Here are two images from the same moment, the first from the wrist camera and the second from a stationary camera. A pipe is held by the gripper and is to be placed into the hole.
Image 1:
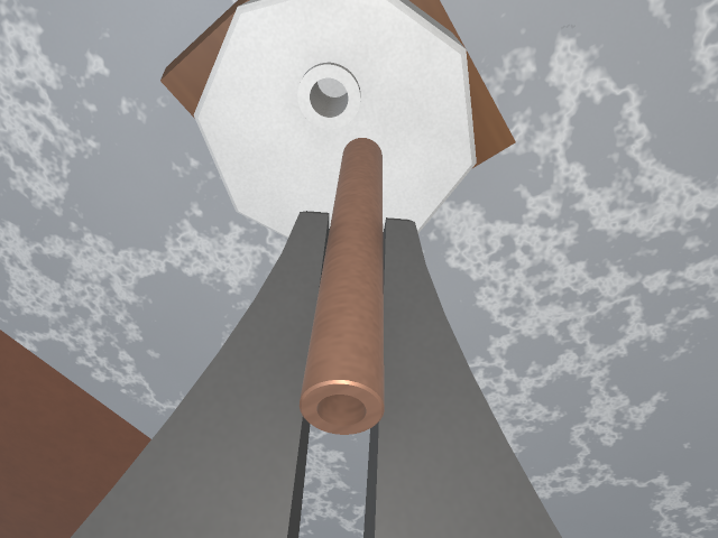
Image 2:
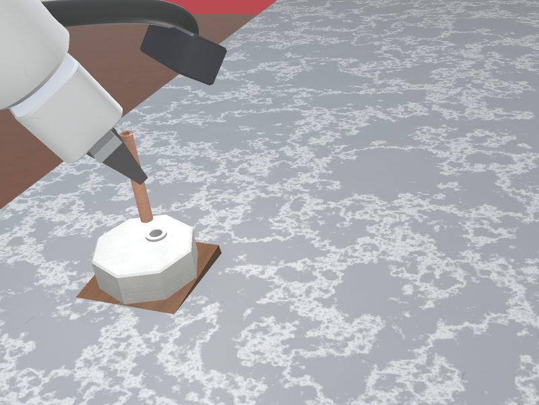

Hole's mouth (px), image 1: (328, 98)
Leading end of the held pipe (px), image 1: (362, 157)
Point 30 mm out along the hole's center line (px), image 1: (314, 147)
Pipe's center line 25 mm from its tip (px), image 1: (357, 218)
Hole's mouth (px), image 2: (155, 233)
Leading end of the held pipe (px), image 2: (147, 219)
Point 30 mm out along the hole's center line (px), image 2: (146, 195)
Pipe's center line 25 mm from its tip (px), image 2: (138, 186)
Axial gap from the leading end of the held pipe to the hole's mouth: 0.0183 m
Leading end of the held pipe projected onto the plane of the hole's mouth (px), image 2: (152, 242)
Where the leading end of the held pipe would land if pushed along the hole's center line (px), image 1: (364, 126)
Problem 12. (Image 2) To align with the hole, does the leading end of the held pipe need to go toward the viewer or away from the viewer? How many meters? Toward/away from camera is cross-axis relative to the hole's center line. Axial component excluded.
Away, 0.0097 m
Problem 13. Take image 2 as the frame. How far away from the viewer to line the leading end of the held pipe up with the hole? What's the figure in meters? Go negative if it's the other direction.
+0.0097
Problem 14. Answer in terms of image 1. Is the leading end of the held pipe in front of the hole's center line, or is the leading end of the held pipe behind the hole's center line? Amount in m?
Behind, 0.0050 m
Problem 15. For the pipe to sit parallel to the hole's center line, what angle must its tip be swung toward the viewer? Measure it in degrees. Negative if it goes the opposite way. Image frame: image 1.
-0.2
